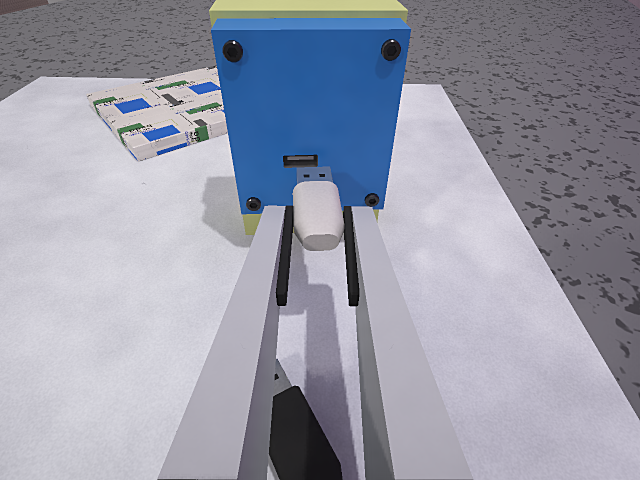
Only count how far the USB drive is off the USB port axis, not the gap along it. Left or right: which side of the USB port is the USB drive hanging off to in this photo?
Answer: right

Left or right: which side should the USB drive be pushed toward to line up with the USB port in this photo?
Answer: left

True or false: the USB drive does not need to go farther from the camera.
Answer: True
